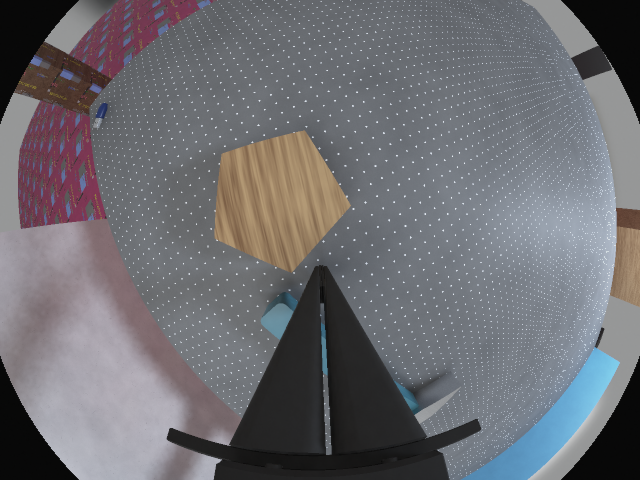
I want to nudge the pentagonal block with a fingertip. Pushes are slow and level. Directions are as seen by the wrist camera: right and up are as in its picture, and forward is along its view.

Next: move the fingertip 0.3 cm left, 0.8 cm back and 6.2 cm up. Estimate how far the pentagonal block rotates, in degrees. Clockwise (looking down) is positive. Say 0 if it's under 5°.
-29

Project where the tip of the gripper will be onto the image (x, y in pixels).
(316, 183)

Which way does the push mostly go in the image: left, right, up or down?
up
